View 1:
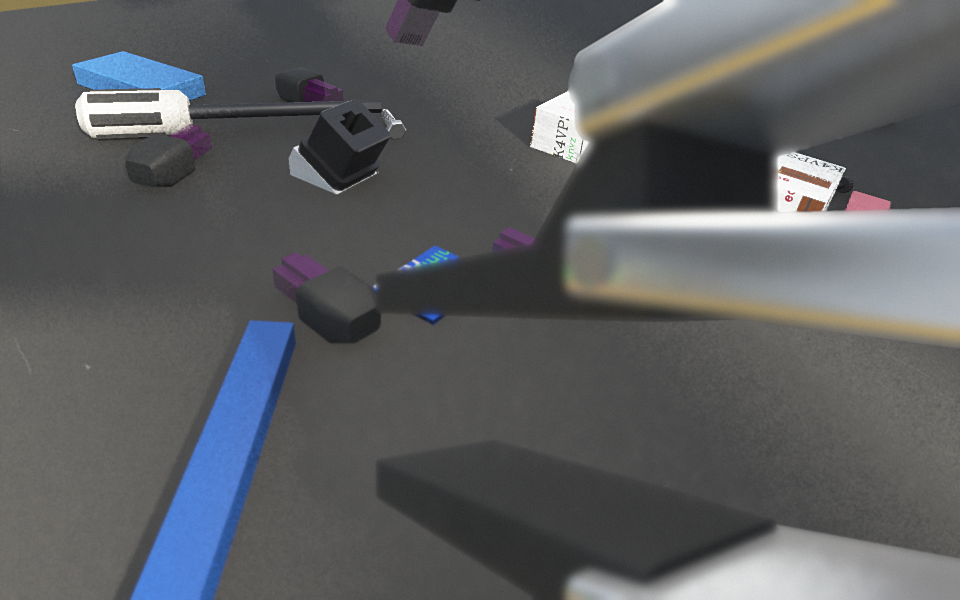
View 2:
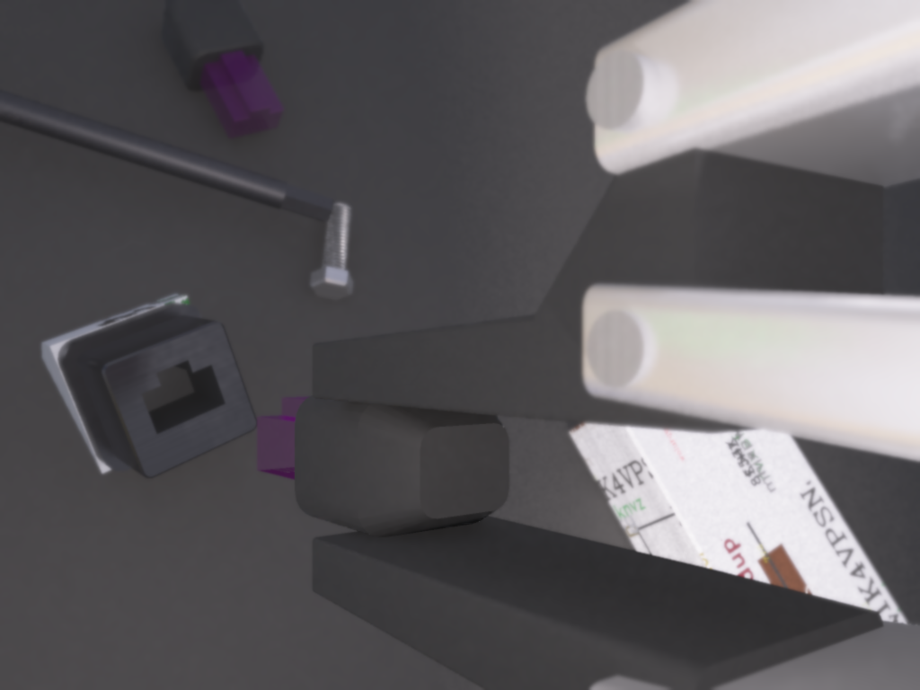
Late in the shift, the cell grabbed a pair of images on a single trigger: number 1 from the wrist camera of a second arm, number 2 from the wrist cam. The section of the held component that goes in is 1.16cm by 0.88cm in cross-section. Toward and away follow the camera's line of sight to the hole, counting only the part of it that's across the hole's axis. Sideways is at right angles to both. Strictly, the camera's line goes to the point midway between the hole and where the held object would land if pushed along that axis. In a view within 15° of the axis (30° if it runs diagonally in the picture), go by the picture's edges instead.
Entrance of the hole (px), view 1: (357, 123)
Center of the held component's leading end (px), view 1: (403, 37)
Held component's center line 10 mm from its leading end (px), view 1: (416, 11)
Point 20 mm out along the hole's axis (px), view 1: (378, 84)
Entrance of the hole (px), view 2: (184, 399)
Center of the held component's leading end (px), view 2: (298, 440)
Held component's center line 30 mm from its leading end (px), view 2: (438, 465)
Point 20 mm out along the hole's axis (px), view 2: (231, 418)
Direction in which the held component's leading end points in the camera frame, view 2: [-0.61, 0.00, 0.79]
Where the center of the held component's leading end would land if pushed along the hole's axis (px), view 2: (188, 396)
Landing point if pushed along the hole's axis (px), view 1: (358, 123)
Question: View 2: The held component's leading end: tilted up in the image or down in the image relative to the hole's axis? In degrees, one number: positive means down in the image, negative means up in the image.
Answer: +5.4
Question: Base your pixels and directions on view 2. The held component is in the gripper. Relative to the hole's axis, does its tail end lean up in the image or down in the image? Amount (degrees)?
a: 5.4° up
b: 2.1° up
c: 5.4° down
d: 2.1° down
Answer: a
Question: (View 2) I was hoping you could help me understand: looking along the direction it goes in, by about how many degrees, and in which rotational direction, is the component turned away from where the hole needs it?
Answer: 21.9° clockwise
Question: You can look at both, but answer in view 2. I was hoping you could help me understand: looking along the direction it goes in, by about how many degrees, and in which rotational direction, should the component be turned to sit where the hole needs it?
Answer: 21.9° counterclockwise
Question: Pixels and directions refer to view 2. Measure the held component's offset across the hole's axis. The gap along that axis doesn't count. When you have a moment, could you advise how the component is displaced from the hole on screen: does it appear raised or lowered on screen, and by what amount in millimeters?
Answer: Raised, 0.6 mm
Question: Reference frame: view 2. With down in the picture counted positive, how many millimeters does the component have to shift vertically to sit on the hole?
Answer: 0.6 mm
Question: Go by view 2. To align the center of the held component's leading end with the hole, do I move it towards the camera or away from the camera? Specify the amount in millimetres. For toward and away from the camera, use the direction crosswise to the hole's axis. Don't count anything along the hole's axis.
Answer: Towards, 0.5 mm
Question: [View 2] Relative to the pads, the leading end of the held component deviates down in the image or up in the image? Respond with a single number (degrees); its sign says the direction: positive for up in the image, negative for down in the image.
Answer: 0.0
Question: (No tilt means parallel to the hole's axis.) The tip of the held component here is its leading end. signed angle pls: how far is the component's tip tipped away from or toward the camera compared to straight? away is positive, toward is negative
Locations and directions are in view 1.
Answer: -5.0°
